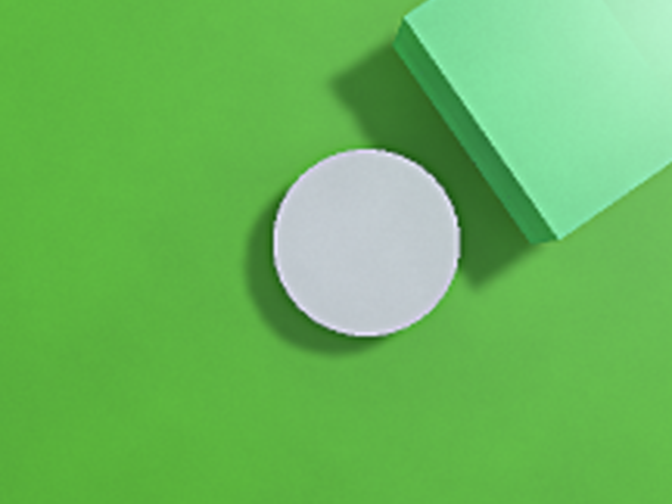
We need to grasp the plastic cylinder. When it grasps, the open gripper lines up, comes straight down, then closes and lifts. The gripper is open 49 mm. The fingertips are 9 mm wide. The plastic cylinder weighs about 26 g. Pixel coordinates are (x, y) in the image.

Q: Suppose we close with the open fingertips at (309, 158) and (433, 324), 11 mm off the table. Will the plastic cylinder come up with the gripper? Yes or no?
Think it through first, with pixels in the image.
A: Way in: clear.
The fingers overlap it by 9 mm from their tips.
Width at the pads: 42 mm
Once gripped, the pads press on it head-on.
Weight: about 26 g
Center of mass: (364, 243), 2 mm horizontally from the middle of where it's gripped
The pads can hold that.
Answer: Yes
